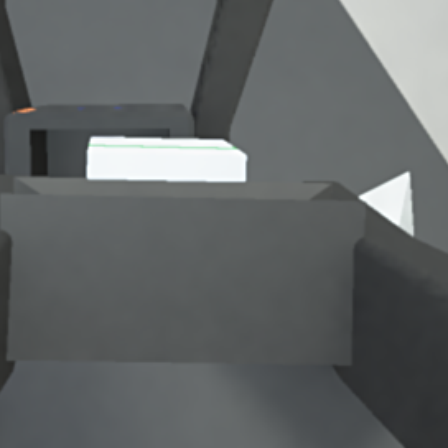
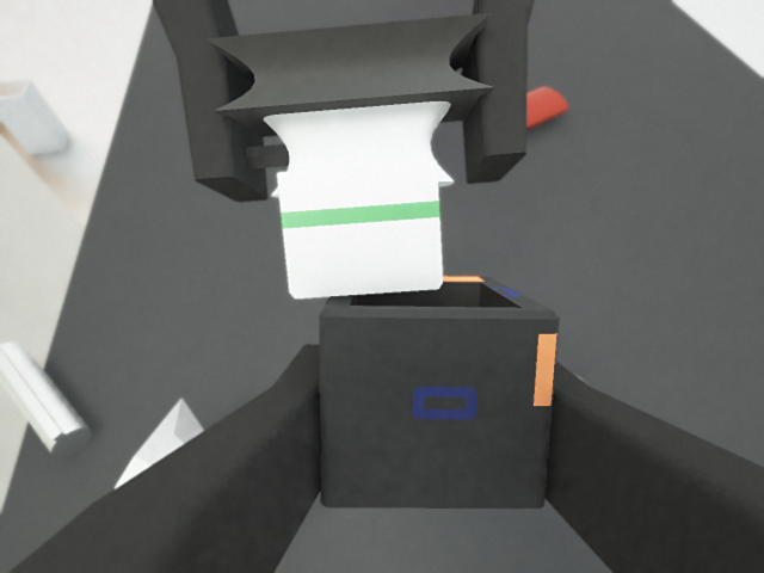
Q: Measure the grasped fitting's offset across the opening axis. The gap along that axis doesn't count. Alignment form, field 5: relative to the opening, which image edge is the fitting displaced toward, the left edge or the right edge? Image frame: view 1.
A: Right edge
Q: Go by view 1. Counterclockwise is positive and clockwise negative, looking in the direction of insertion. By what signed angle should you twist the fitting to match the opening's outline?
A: +2°
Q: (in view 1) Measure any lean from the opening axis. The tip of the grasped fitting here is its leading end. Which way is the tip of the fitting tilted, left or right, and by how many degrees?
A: Left, 5 degrees
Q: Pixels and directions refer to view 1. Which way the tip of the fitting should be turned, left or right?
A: It should be turned to the right.
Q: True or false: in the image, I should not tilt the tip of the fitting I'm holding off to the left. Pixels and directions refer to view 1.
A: True
